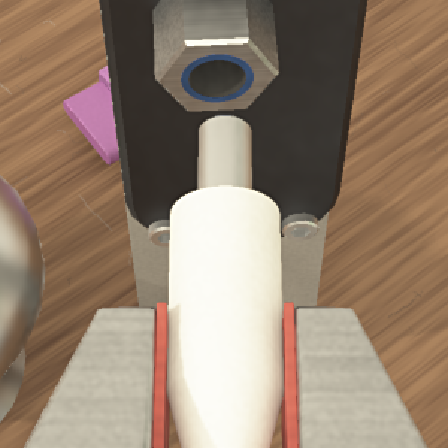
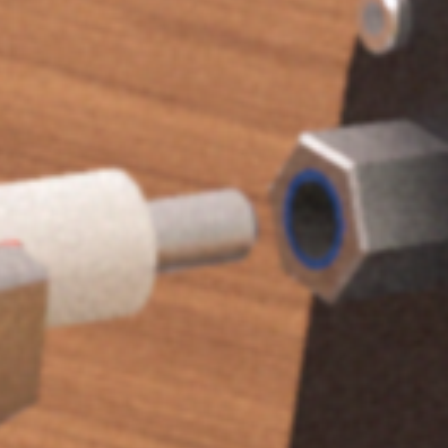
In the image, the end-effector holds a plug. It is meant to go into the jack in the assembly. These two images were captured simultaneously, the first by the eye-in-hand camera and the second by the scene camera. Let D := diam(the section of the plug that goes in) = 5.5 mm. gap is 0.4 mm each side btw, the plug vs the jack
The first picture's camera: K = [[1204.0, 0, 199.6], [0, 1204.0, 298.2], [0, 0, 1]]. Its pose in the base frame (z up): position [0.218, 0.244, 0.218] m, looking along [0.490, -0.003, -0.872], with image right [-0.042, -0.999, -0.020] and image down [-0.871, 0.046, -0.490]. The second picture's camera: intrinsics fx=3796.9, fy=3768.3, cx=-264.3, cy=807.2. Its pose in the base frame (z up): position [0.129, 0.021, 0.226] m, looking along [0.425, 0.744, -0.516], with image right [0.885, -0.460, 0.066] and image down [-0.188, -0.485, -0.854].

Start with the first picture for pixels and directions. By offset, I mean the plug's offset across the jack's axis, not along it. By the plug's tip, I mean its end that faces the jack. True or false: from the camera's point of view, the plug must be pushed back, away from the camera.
True
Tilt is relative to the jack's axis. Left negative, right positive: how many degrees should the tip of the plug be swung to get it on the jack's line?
-3.0°
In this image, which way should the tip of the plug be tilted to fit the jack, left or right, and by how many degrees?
Left, 3.0 degrees
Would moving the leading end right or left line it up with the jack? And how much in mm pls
left, 0.5 mm
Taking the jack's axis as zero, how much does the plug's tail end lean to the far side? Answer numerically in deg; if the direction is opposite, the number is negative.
1.5
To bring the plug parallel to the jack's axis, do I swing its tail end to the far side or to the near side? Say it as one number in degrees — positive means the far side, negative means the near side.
-1.5
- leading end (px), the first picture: [224, 125]
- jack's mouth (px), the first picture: [217, 78]
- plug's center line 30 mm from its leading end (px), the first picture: [225, 391]
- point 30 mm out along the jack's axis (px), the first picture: [232, 324]
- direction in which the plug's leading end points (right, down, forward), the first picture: [0.01, -0.89, 0.46]
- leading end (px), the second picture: [244, 224]
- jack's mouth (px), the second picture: [313, 219]
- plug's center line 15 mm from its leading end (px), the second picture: [72, 250]
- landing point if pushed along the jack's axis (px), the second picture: [318, 213]
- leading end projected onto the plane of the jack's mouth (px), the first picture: [221, 74]
